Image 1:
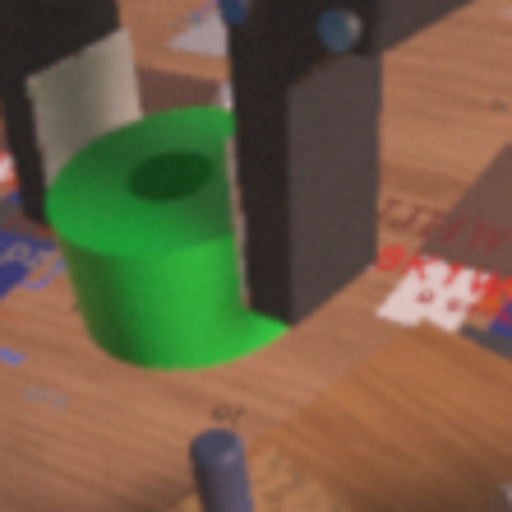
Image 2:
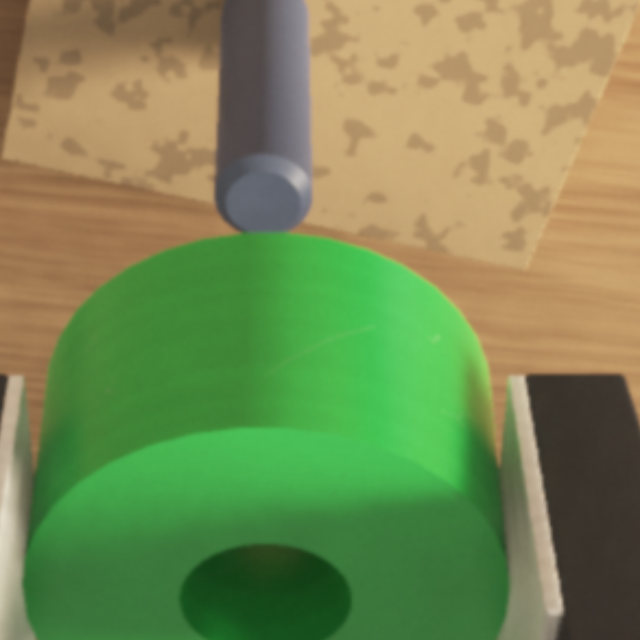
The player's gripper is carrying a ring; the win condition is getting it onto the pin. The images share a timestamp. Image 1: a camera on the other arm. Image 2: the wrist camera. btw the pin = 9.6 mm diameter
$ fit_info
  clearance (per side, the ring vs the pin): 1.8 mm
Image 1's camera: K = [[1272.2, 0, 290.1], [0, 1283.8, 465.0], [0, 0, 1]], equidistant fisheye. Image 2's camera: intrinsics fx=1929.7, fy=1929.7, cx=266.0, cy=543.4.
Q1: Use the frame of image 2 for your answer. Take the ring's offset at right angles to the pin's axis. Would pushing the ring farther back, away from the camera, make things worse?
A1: No
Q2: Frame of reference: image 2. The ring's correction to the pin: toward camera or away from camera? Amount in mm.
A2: Away from camera, 1.6 mm.
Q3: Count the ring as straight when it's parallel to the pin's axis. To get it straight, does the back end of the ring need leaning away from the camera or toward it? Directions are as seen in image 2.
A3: Toward the camera
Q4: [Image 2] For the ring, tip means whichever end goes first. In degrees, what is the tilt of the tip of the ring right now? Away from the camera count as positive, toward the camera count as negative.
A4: -3°
